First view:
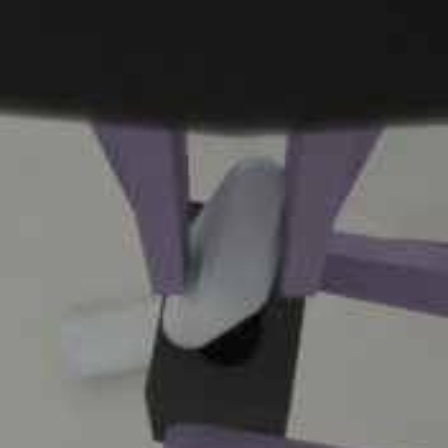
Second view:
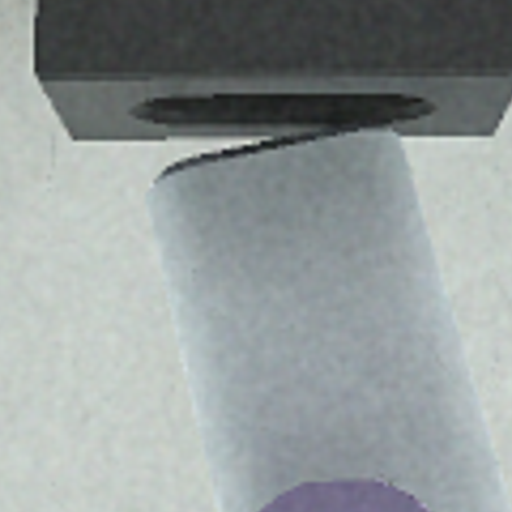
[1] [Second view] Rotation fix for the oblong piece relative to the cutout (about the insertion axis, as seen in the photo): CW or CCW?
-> CCW
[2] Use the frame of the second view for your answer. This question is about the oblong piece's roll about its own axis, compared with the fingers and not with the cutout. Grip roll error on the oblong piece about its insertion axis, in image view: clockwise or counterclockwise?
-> clockwise
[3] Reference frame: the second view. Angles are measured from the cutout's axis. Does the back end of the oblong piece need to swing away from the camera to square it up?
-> Yes
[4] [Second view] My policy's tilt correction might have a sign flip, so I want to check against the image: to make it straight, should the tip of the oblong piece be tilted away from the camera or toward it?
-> The tip should be tilted toward the camera.
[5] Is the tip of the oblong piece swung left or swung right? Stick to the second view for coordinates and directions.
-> It's swung left.
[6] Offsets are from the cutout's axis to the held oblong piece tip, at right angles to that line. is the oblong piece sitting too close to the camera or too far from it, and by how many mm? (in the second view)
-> too far from the camera, 5.0 mm
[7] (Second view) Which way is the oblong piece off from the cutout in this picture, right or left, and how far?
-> Left, 0.9 mm
